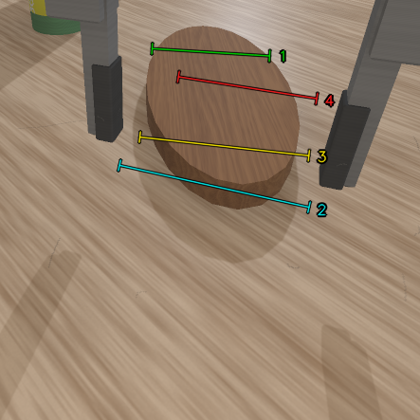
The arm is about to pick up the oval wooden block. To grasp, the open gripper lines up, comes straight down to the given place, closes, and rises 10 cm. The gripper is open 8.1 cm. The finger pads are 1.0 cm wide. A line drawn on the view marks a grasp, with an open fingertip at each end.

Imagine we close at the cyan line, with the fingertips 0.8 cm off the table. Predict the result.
It slips out as the fingers close.
